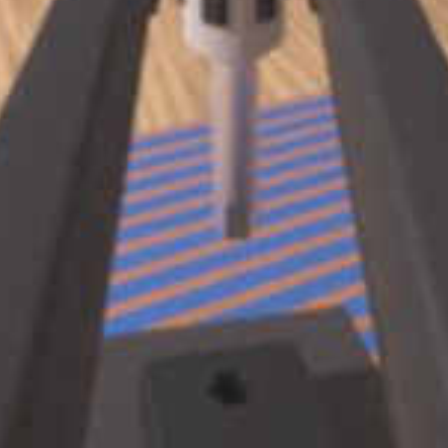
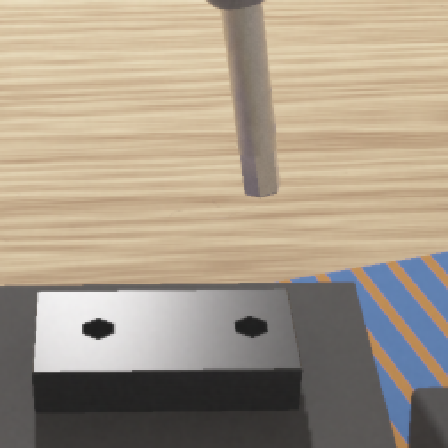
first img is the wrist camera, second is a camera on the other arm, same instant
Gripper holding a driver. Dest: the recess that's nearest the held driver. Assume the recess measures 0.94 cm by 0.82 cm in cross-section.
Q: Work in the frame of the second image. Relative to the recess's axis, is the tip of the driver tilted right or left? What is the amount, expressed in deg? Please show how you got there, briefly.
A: Tip at (262, 190)
30 mm back along its center line: (247, 60)
If it were straight, that would be at (271, 65)
The difference has a component of 24.5 px left
At about 4.65 px/mm, that's 24.5 / 4.65 = 5.3 mm
Its back end leans asin(5.3 / 30) = 10° that way, so its tip points right
So: 10° right
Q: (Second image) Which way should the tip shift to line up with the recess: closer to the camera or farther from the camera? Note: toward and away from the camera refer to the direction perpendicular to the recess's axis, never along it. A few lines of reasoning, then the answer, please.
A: The second image: tip at (262, 190), recess at (251, 326)
The first image: tip at (237, 227), recess at (231, 388)
Let g be the gap along the axis, d the offset away from the second image's camera, and s the offset to the right in the second image
s ≈ 0.4 mm
In the second image it looks 31.1 mm out along the axis: 0.82 g + 0.57 d = 31.1
In the first image it looks -1.2 mm across the axis (right is positive): -0.98 d - 0.19 s = -1.2
Solving: g = 37.1 mm, d = 1.1 mm
So: closer
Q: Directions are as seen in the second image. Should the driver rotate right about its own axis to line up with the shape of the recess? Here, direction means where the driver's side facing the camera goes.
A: yes
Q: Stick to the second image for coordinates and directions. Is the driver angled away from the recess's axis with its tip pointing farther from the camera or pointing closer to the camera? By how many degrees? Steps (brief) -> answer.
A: If it were straight, the driver would be seen about 61° from end-on
It's seen about 67° from end-on
Its back end leans 67 - 61 = 6° farther from the camera, so its tip points closer to the camera
So: 6° closer
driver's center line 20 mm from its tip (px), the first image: (236, 146)
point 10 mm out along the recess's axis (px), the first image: (234, 346)
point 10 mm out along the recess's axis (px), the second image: (253, 292)
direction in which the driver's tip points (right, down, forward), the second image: [0.16, 0.79, 0.59]
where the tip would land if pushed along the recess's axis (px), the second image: (253, 324)
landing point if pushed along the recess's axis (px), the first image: (225, 386)
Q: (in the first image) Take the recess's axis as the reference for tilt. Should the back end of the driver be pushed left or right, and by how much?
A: Right, 4°
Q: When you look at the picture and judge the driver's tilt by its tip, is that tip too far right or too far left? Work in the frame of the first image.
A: The tip is too far right.
